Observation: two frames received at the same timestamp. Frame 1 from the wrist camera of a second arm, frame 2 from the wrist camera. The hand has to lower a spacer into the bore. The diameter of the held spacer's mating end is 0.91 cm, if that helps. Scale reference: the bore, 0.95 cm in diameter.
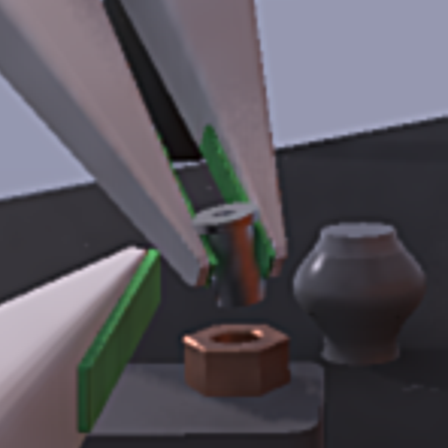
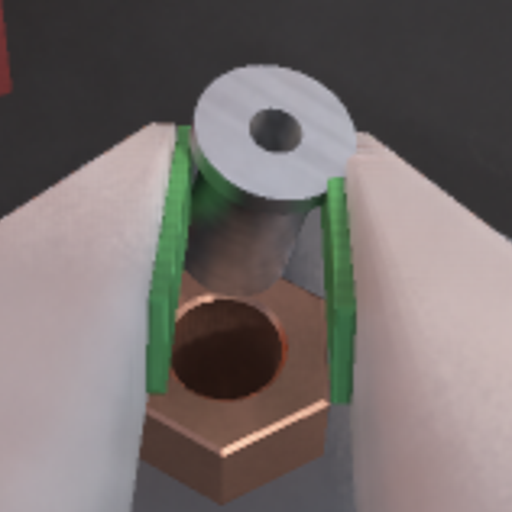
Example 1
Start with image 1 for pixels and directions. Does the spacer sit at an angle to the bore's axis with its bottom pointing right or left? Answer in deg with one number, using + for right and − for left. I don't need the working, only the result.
10
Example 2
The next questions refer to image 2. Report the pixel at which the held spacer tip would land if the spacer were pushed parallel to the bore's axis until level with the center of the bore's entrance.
(230,301)
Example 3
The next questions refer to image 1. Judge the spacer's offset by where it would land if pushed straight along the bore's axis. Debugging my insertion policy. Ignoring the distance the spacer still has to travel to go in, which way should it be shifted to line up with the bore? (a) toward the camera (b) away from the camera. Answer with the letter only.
b
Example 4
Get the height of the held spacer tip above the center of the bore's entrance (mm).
8.1 mm
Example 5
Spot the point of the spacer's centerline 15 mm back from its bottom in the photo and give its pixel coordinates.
(225,221)
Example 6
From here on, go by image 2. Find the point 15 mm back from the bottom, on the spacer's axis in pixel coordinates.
(271,141)
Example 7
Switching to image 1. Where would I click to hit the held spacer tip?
(242,298)
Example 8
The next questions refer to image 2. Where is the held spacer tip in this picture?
(231,248)
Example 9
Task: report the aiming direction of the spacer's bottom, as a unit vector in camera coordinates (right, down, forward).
[-0.16, 0.65, 0.75]
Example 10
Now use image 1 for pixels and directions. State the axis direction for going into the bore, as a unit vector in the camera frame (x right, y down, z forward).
[0.03, 0.99, 0.12]
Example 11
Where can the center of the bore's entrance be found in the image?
(236,336)
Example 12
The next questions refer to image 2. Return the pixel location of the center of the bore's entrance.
(224,345)
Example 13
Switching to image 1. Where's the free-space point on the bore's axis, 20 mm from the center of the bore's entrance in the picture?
(232,230)
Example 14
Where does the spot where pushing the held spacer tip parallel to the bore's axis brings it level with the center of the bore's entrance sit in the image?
(243,341)
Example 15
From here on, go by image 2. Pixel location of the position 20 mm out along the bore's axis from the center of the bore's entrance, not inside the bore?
(227,209)
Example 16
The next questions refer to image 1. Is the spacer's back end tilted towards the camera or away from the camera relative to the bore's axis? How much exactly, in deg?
Towards, 4°
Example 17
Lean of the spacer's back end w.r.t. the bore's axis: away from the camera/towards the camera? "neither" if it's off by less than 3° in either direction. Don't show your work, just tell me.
Towards
